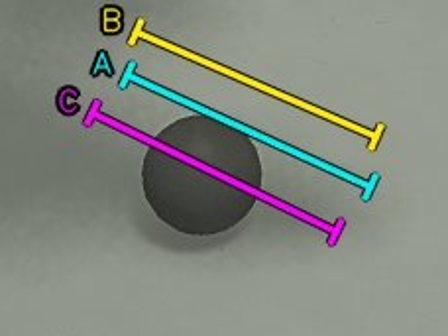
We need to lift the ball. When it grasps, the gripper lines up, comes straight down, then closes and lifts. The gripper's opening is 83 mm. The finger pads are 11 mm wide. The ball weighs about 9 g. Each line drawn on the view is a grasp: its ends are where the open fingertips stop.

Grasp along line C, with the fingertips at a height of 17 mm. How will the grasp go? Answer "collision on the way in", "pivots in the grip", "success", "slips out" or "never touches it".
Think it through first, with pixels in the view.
Open fingertips: (92, 112) and (336, 231)
Way in: clear.
The fingers overlap it by 14 mm from their tips.
Width at the pads: 29 mm
Once gripped, the pads press on it about 10° from head-on.
Weight: about 9 g
Center of mass: (202, 174), 1 mm horizontally from the middle of where it's gripped
The pads can hold that.
Answer: success
